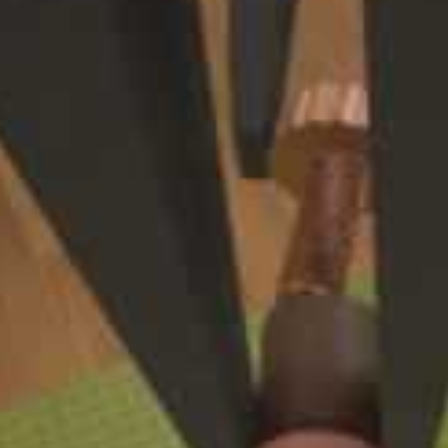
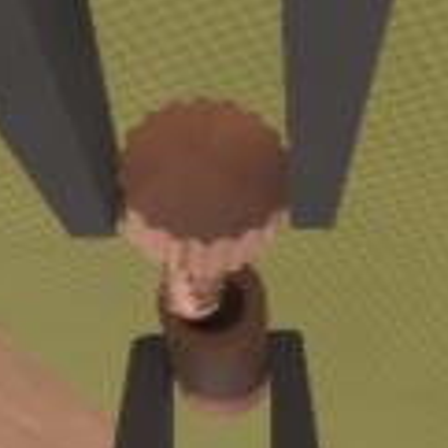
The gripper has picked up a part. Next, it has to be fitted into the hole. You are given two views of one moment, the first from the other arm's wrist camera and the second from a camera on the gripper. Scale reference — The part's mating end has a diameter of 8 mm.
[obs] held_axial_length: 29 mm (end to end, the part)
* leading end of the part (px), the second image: [192, 291]
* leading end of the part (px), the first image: [306, 306]
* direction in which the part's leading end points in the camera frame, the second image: [-0.13, 0.34, 0.93]
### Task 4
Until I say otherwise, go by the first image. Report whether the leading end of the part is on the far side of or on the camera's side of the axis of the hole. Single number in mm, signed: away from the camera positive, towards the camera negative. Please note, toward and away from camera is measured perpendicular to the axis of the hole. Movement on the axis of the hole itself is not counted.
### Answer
-0.1
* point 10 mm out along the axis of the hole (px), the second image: [204, 262]
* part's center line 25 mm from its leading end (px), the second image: [202, 188]
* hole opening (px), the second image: [211, 299]
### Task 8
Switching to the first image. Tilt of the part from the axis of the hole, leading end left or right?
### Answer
left
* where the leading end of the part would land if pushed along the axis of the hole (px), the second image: [194, 302]
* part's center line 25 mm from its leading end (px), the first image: [343, 154]
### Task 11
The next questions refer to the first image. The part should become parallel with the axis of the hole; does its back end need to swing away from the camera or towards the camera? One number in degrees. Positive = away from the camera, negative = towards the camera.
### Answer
2
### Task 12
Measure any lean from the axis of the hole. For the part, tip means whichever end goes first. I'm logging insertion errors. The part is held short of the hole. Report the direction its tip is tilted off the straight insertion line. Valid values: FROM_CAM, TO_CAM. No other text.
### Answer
FROM_CAM
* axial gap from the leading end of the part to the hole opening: 3.2 mm
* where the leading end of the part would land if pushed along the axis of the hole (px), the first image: [305, 328]
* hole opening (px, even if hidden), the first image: [324, 329]
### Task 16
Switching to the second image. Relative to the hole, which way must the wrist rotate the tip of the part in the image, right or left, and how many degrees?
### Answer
Right, 8 degrees
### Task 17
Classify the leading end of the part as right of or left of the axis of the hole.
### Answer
left
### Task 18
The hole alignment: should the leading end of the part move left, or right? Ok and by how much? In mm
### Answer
right, 2.2 mm
